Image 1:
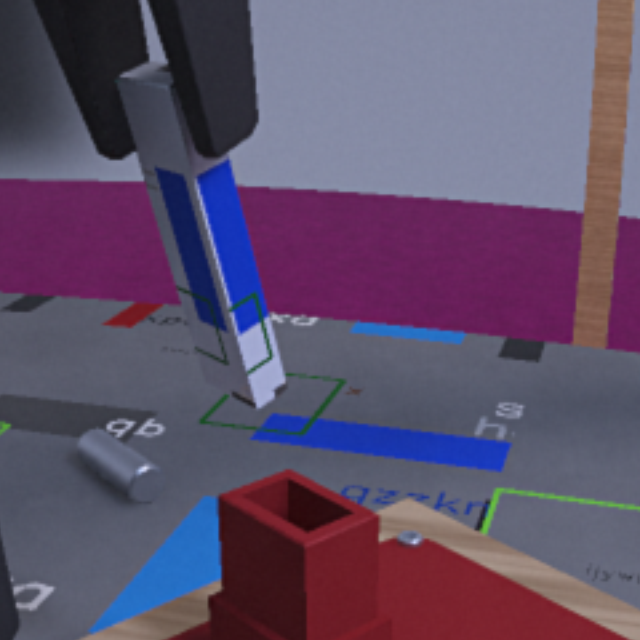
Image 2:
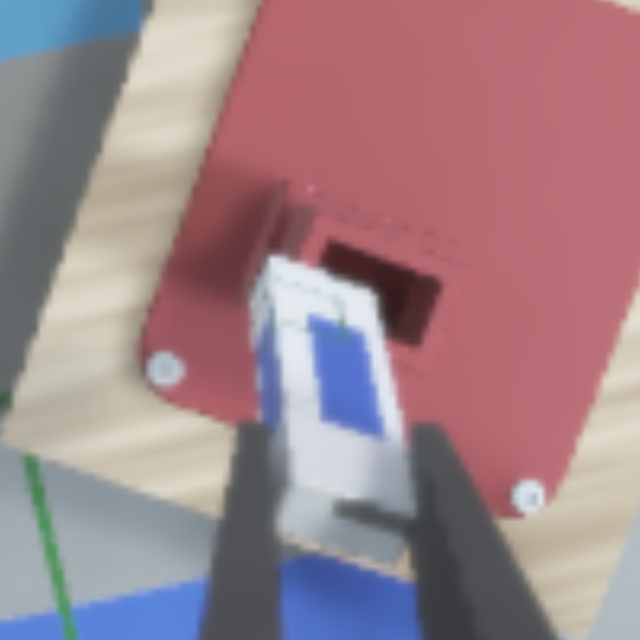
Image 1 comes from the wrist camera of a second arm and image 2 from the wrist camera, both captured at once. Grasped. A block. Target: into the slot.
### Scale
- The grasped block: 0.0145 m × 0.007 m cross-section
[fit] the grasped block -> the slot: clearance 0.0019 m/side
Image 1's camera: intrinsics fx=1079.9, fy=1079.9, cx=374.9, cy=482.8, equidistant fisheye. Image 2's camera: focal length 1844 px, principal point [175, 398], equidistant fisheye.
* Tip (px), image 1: [246, 387]
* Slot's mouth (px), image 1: [296, 503]
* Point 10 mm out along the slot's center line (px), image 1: [296, 452]
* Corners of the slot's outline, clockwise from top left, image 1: [240, 495], [287, 477], [354, 512], [307, 532]
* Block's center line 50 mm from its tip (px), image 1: [173, 124]
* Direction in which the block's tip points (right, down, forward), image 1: [0.16, 0.74, 0.65]
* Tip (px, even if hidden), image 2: [310, 293]
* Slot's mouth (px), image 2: [373, 294]
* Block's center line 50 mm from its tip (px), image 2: [338, 482]
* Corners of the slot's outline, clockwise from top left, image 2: [327, 237], [445, 280], [418, 350], [301, 308]
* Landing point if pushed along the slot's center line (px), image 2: [295, 277]
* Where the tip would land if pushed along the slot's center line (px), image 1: [249, 484]

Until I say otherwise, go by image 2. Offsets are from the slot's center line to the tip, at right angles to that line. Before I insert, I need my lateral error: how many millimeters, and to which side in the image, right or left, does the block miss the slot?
11.4 mm, left

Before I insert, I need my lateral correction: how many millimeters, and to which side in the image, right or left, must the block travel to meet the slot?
11.4 mm, right

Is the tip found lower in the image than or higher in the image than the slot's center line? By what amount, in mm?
Higher, 2.4 mm

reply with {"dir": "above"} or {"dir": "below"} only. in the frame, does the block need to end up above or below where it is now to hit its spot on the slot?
{"dir": "below"}

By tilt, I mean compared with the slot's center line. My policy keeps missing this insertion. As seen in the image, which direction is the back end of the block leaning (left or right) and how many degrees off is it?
Left, 2.8 degrees

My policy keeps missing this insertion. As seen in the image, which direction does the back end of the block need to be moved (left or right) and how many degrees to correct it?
Right, 2.8 degrees

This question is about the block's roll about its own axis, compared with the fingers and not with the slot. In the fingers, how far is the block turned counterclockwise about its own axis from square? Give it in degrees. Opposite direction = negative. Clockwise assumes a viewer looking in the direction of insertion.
-19.0

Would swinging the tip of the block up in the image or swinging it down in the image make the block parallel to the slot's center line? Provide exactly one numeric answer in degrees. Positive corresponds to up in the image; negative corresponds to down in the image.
-17.6

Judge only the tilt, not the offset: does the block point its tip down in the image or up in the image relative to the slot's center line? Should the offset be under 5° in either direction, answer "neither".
Up
